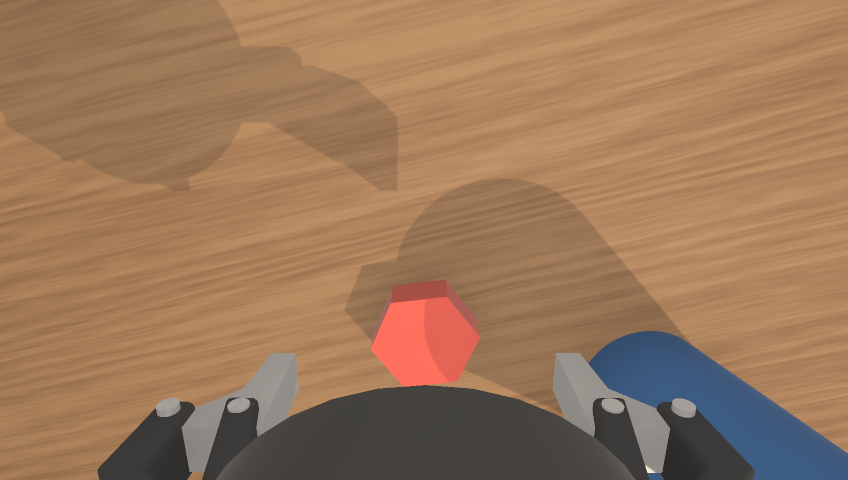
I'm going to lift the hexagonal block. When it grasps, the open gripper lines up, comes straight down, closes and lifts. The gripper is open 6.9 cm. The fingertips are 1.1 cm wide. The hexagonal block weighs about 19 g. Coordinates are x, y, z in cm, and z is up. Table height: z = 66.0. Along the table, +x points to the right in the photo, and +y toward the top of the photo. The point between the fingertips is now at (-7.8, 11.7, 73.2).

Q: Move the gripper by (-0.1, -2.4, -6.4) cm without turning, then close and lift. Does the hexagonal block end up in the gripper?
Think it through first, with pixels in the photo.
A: Open fingertips: (339, 335) and (508, 335)
Their height above the table: 0.9 cm
Way in: clear.
The fingers overlap it by 0.8 cm from their tips.
Width at the pads: 4.1 cm
Once gripped, the pads press on it head-on.
Weight: about 19 g
Center of mass: (425, 332), 0.1 cm horizontally from the middle of where it's gripped
The pads can hold that.
Answer: Yes
